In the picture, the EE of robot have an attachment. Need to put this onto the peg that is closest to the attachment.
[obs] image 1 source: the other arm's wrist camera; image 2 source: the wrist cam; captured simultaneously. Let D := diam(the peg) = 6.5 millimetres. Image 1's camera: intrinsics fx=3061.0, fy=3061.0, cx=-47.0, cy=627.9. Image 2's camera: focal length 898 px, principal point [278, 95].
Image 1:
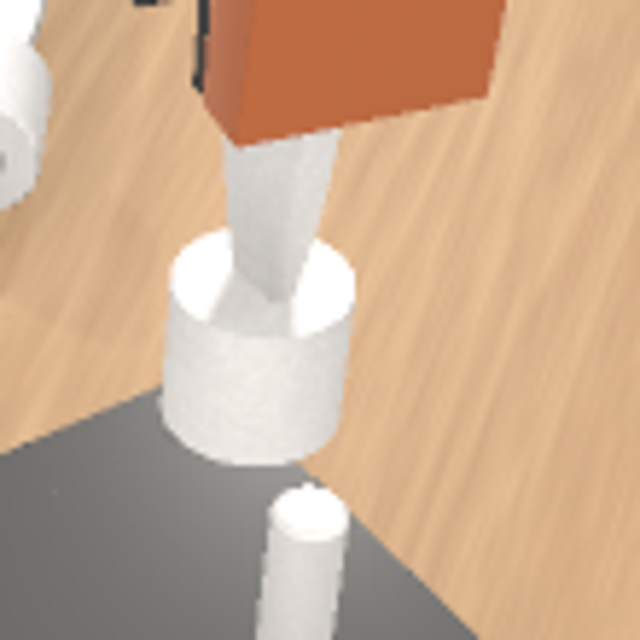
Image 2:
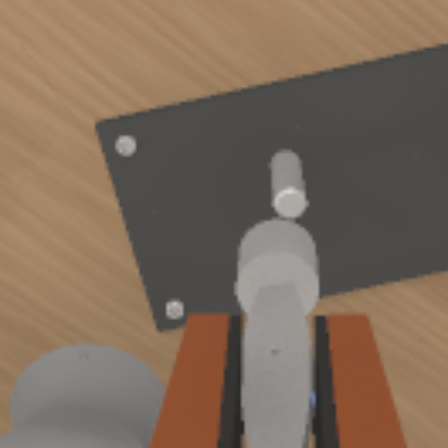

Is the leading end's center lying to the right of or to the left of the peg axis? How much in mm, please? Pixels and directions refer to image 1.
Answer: 5.9 mm left
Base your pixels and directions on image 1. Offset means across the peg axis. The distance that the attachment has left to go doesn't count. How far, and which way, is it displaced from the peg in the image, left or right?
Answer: 5.9 mm left
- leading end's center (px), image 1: [249, 411]
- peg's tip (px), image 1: [311, 508]
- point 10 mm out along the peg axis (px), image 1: [323, 419]
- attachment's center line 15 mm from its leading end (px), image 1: [265, 261]
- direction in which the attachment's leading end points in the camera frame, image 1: [-0.01, 0.72, 0.69]
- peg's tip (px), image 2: [290, 205]
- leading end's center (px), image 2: [277, 253]
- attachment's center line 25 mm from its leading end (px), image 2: [277, 327]
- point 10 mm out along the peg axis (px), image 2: [293, 228]
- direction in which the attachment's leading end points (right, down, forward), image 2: [0.00, -0.31, 0.95]
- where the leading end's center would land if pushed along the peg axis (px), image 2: [275, 229]
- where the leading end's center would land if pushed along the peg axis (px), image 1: [239, 499]
